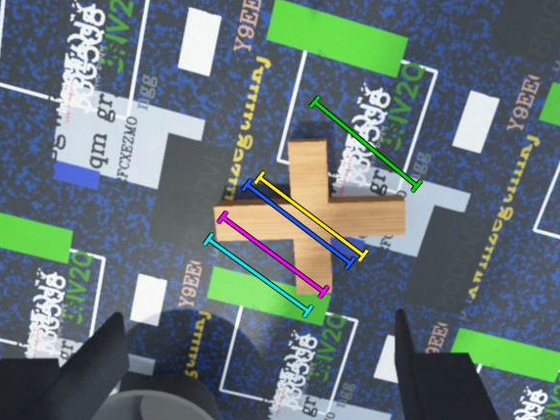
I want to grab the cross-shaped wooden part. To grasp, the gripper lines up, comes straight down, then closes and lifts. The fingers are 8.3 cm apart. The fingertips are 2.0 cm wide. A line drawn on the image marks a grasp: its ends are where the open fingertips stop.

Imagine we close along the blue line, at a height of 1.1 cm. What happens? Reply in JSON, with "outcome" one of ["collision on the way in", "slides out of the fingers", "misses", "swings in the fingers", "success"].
{"outcome": "success"}
